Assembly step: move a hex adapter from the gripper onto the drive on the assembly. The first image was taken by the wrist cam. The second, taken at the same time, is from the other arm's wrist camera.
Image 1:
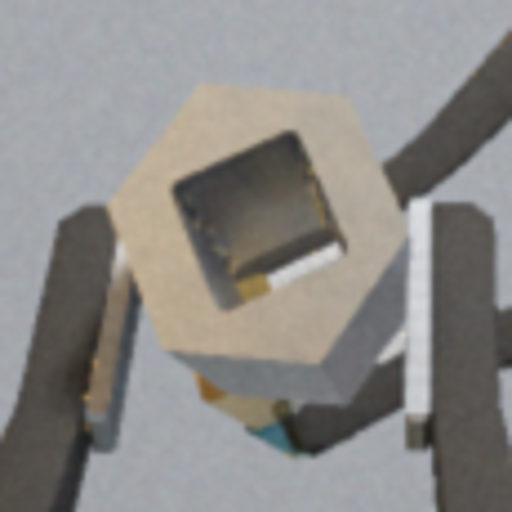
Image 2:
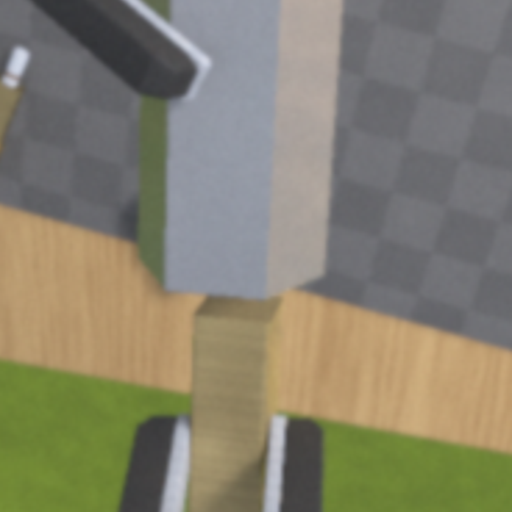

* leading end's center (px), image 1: (300, 295)
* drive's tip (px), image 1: (235, 337)
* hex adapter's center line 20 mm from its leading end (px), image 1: (281, 261)
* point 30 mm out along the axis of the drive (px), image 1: (191, 294)
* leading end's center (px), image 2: (230, 269)
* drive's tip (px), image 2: (239, 305)
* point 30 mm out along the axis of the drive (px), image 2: (250, 62)
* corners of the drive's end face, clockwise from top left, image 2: (212, 288), (284, 296), (270, 323), (191, 314)
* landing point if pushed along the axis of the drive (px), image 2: (228, 327)
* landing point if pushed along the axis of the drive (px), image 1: (306, 305)
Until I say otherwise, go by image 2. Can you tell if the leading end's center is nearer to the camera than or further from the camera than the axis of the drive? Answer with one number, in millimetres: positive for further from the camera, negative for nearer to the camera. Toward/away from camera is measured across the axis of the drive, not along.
-7
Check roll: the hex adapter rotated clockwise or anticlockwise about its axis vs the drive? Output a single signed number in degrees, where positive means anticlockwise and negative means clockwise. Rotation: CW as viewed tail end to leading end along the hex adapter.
+3.6
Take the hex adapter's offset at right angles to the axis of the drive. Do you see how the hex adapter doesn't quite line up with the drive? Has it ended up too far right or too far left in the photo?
It's ended up too far left.
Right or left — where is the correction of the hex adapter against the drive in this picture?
Right
